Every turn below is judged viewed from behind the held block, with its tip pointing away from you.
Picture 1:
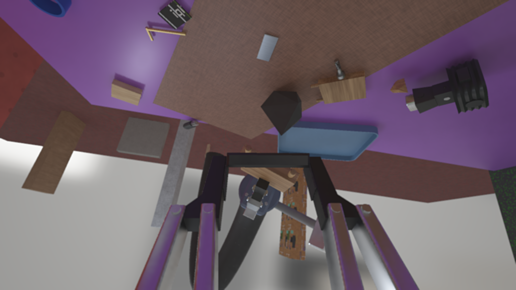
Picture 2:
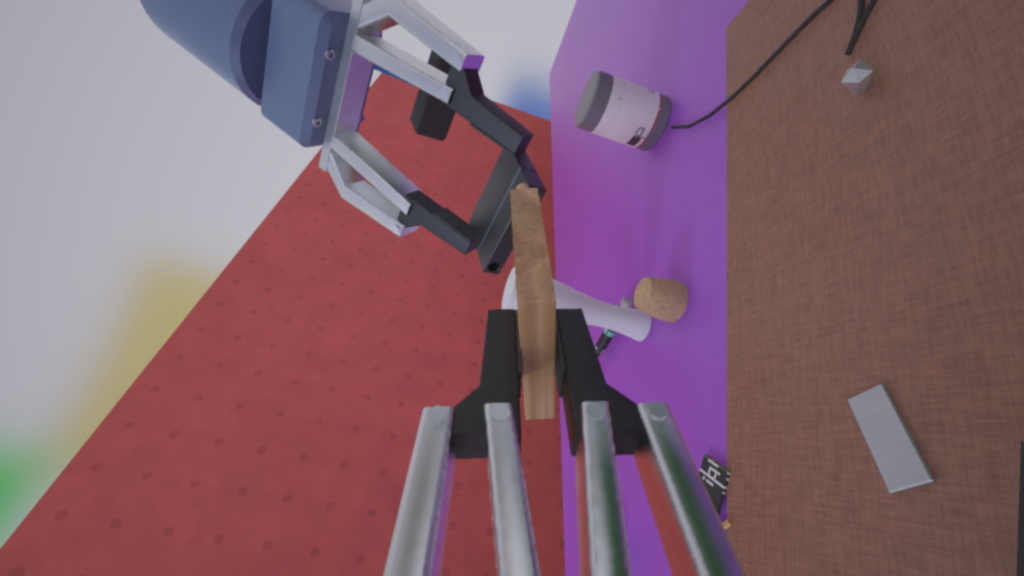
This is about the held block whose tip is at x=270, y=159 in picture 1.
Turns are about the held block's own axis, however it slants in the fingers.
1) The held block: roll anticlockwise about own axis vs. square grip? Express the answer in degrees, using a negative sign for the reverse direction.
4
